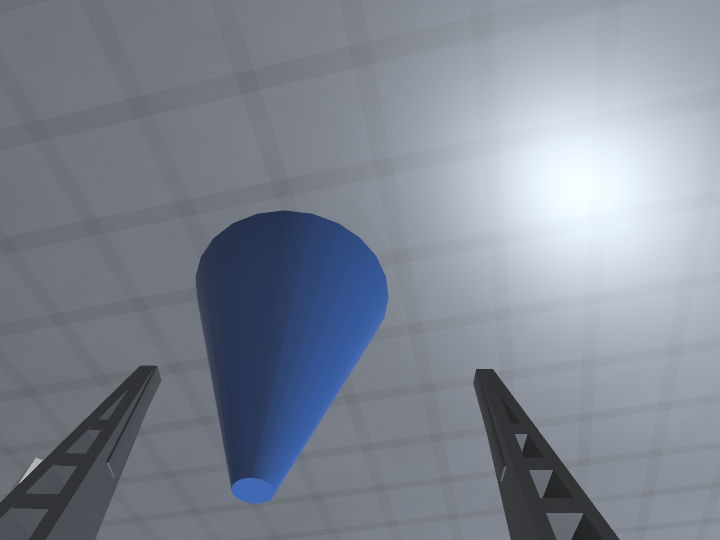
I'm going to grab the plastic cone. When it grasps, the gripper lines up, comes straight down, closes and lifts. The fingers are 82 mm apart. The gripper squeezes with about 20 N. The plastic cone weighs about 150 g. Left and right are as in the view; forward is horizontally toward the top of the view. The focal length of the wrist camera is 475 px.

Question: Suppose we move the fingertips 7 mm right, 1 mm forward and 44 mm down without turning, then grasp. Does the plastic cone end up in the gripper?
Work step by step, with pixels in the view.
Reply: Open fingertips: (226, 274) and (469, 277)
Their height above the table: 27 mm
Way in: clear.
The fingers overlap it by 8 mm from their tips.
They only catch its edge, so the first finger pushes it aside.
Answer: No

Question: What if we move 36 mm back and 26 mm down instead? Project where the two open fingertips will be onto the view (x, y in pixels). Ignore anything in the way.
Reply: (209, 394) and (445, 396)

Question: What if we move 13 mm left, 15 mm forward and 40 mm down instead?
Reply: (152, 246) and (413, 249)
